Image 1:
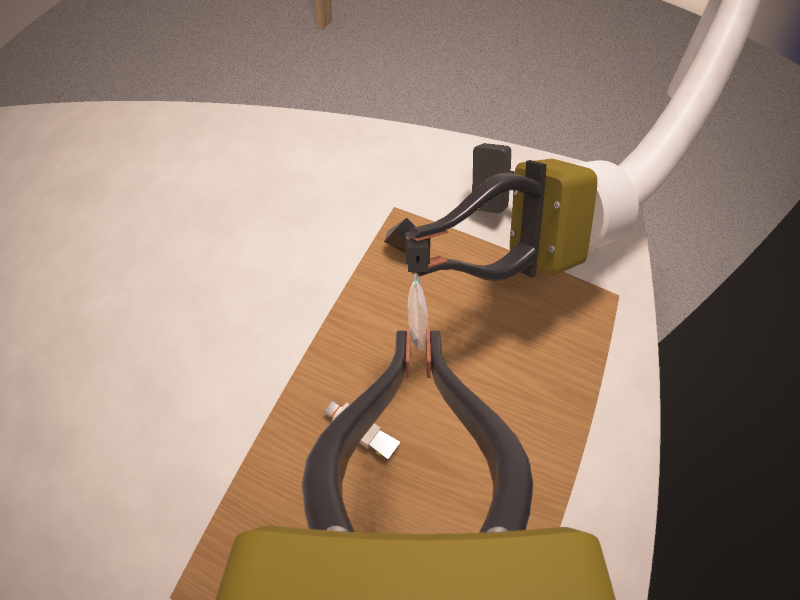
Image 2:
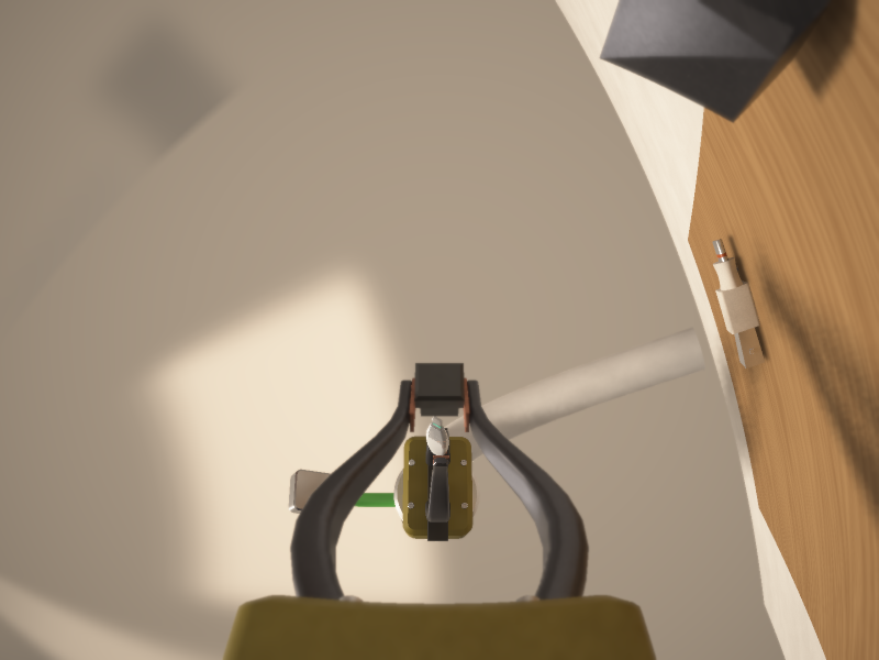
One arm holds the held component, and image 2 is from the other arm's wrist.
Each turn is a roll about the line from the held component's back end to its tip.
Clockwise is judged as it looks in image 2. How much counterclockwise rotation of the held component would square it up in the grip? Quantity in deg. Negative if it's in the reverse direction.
32
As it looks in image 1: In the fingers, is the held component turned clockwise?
No
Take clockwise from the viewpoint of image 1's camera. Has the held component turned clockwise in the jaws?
No
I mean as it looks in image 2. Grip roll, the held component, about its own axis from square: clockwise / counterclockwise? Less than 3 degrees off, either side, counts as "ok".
Clockwise
